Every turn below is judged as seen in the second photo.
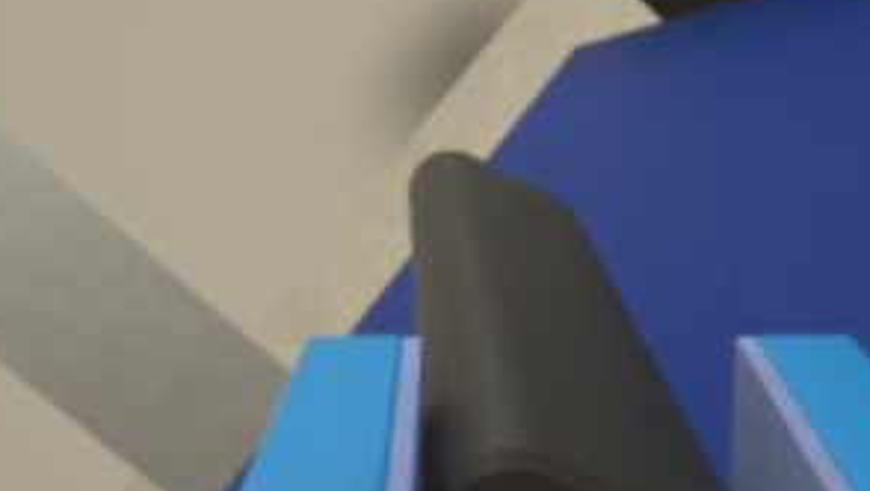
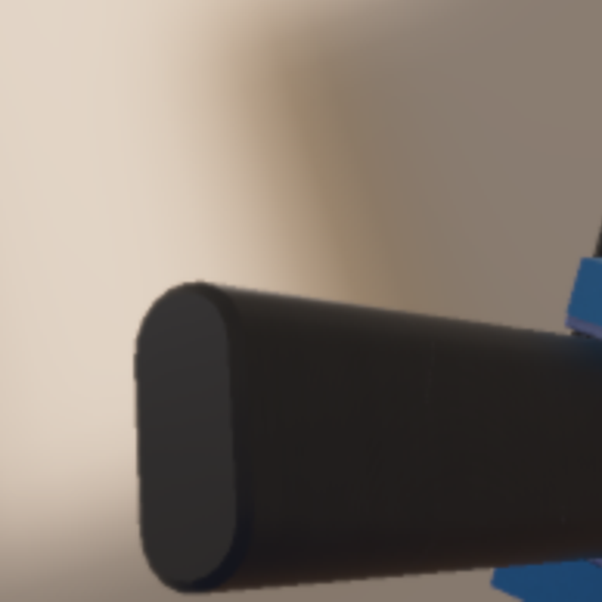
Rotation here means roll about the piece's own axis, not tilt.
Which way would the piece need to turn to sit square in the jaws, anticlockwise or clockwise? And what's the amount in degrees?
27° clockwise

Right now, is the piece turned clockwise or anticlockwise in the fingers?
anticlockwise
